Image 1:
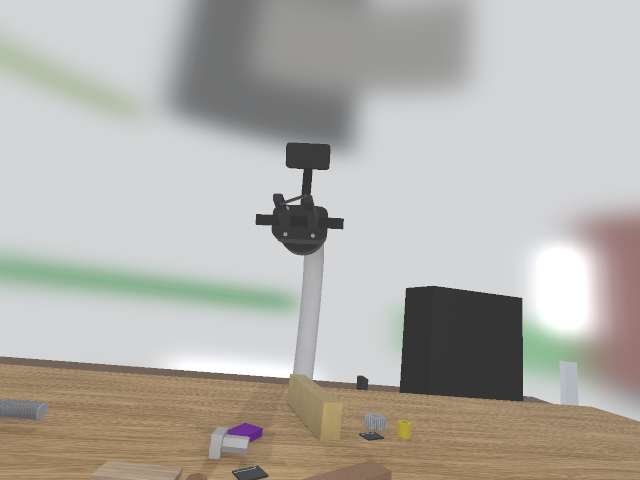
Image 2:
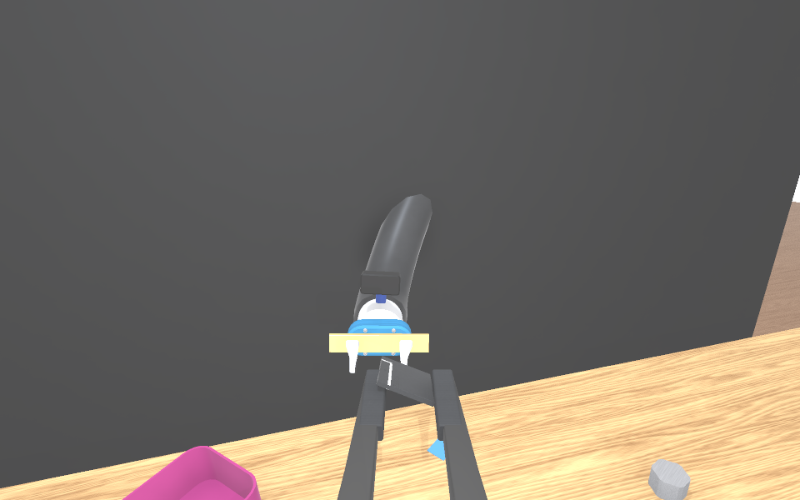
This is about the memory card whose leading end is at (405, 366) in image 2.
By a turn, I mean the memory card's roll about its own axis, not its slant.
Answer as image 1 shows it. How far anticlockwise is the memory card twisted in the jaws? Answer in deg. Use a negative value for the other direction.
21
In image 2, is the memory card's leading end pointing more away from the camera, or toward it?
Away
